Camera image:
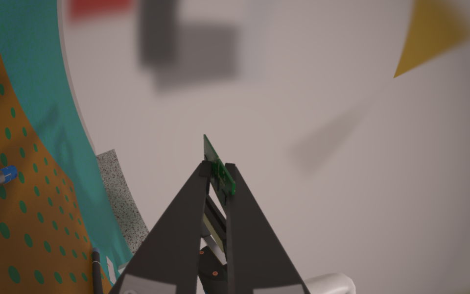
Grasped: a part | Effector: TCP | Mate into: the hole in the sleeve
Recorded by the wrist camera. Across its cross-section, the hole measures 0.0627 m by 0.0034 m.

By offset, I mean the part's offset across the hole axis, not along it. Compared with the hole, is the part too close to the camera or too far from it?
Too close
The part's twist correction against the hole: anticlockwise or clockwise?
The twist correction is anticlockwise.
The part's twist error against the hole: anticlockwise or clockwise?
The twist error is clockwise.
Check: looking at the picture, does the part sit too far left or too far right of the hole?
Too far right
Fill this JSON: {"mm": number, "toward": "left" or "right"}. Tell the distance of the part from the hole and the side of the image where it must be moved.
{"mm": 6.0, "toward": "left"}
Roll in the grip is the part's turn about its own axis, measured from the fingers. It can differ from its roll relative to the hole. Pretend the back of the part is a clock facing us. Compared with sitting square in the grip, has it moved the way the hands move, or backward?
It has moved backward, 20°.
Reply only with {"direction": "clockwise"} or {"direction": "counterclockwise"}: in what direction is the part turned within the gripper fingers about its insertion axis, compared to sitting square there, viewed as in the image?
{"direction": "counterclockwise"}
